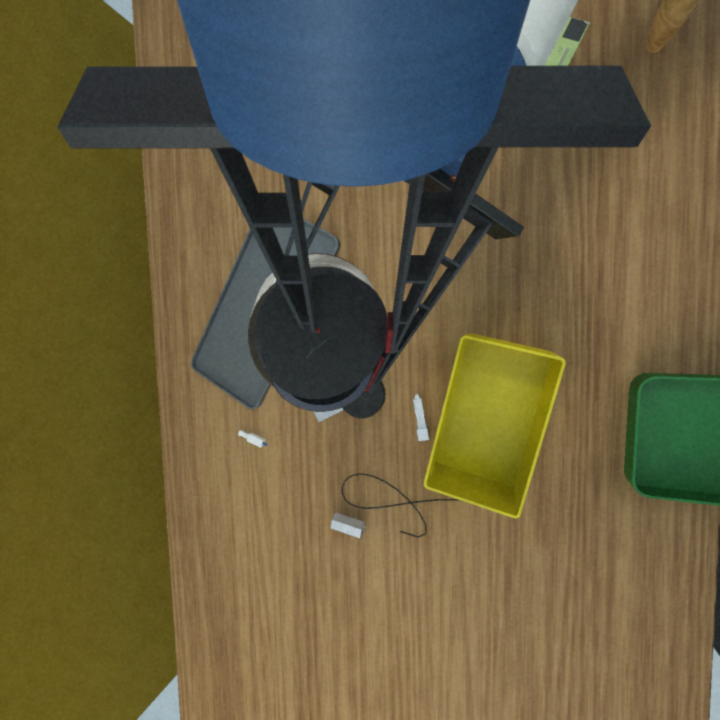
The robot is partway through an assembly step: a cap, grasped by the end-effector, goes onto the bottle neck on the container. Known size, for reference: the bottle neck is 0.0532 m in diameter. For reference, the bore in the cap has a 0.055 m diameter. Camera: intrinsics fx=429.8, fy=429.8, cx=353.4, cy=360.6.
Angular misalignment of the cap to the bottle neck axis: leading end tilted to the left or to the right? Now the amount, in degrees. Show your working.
Leading end at [318, 330]
10 mm back along its center line: [326, 338]
If it were straight, that would be at [319, 338]
The difference has a component of 7.1 px to the right
At about 2.3 px/mm, that's 7.1 / 2.3 = 3.1 mm
Its tail end leans asin(3.1 / 10) = 18° that way, so its leading end points to the left
So: 18° left

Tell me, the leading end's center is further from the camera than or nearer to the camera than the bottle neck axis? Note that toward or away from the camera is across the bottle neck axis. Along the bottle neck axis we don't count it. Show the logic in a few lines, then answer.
Leading end at [318, 330], bottle neck at [321, 367]
Gap along the axis ≈ 9.2 mm
Pushed straight on, it lands at [318, 322]
Its miss has a component of 45.1 px nearer to the camera
Scale that way ≈ 1.88 px/mm
Offset = 45.1 / 1.88 = 24.0 mm
So: Nearer

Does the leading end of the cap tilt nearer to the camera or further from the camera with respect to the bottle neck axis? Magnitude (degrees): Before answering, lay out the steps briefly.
Leading end at [318, 330]
10 mm back along its center line: [326, 338]
If it were straight, that would be at [319, 338]
The difference has a component of 0.9 px further from the camera
At about 2.12 px/mm, that's 0.9 / 2.12 = 0.4 mm
Its tail end leans asin(0.4 / 10) = 2° that way, so its leading end points nearer to the camera
So: 2° nearer

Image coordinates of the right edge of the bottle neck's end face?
[372, 364]

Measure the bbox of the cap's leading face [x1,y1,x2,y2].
[254, 266, 376, 386]

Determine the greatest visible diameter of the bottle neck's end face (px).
102

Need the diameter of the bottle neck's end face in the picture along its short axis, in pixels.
91

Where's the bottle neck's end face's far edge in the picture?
[325, 411]

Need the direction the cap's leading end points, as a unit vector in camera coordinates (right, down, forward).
[-0.40, -0.43, 0.81]

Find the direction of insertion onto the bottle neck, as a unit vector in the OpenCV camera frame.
[-0.10, -0.44, 0.89]

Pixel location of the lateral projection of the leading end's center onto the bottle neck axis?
[322, 376]
